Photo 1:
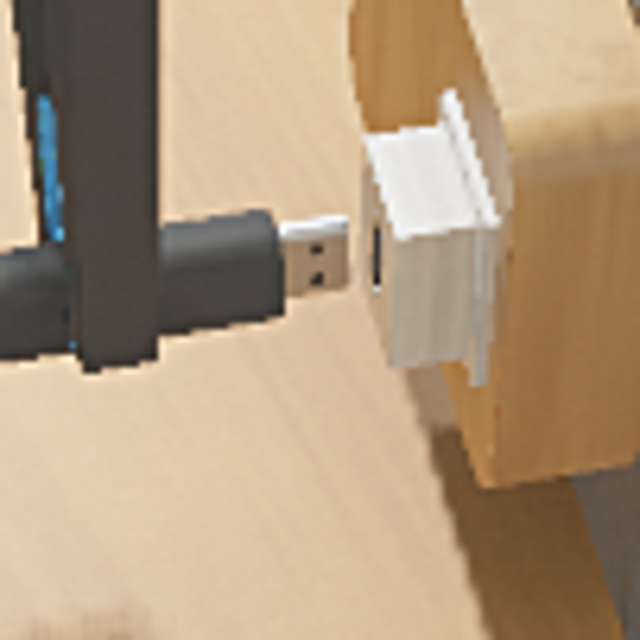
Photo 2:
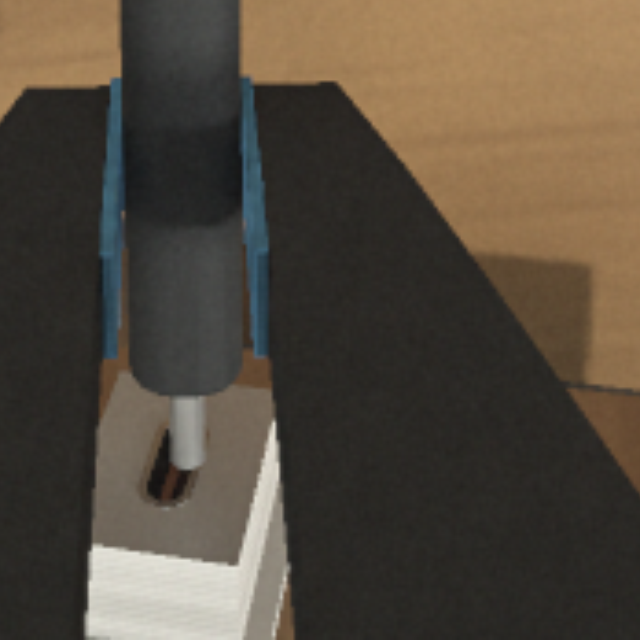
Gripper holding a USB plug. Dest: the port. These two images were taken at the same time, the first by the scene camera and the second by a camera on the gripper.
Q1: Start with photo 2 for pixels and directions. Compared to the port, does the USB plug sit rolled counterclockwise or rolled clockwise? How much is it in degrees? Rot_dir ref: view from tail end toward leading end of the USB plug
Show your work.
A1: Across its leading end, its midline runs from (170, 433) to (203, 433)
Matched to the port, that would run from (170, 431) to (203, 435)
So it's rolled about 13° counterclockwise
So: 13 deg counterclockwise
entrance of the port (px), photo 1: (376, 255)
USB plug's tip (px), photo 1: (347, 251)
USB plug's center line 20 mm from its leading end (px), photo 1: (144, 284)
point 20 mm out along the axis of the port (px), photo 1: (173, 288)
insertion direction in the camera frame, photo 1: [0.98, -0.17, 0.08]
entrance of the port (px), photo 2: (174, 460)
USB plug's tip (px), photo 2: (187, 433)
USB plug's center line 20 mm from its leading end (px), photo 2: (183, 196)
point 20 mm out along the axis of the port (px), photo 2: (169, 227)
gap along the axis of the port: 2.6 mm
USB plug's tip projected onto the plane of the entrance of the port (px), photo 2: (187, 462)
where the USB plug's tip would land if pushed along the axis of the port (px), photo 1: (374, 247)
